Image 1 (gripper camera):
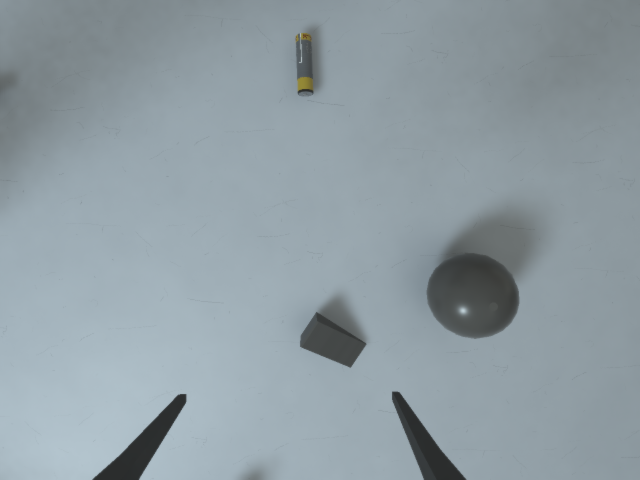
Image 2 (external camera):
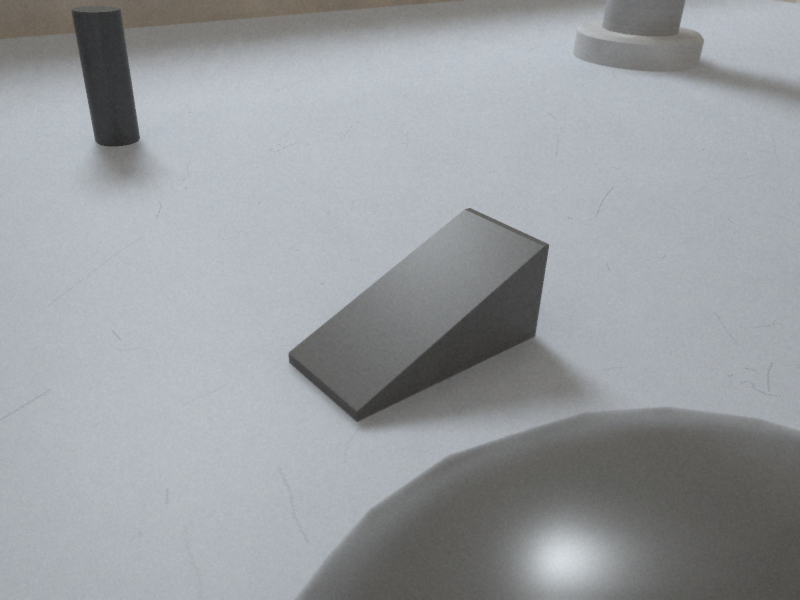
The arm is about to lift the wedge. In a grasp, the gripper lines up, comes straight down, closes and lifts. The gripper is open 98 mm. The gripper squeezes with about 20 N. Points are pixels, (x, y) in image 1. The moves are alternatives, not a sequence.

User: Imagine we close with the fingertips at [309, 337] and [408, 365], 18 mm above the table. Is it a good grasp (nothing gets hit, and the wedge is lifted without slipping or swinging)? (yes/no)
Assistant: no

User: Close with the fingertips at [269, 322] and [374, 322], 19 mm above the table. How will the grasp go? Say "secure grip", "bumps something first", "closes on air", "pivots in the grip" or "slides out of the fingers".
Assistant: slides out of the fingers
